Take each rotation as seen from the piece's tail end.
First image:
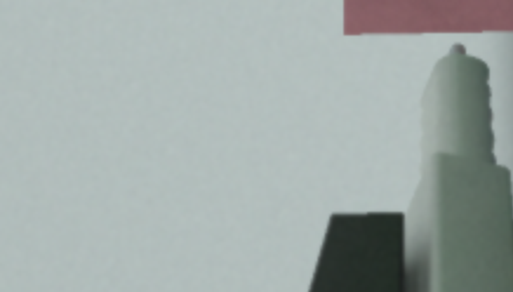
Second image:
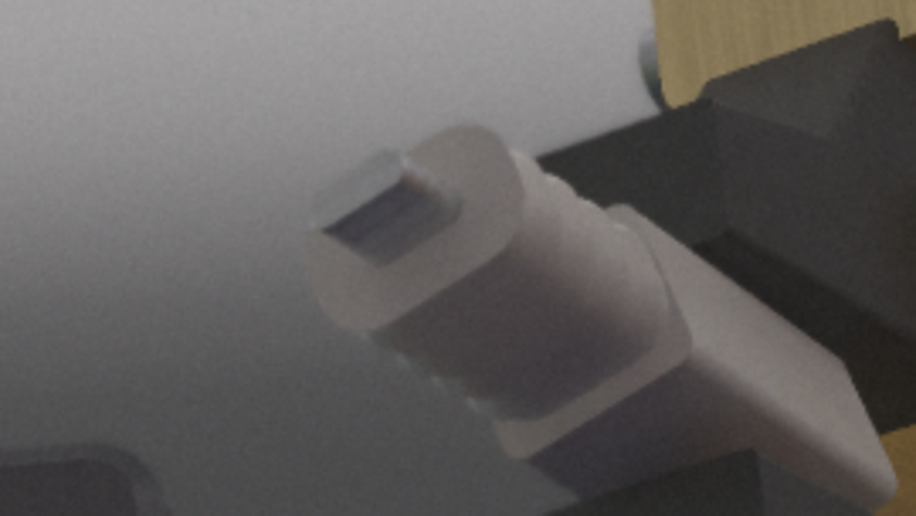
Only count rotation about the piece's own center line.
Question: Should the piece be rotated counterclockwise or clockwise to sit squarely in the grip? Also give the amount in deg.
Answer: Counterclockwise, 17 degrees
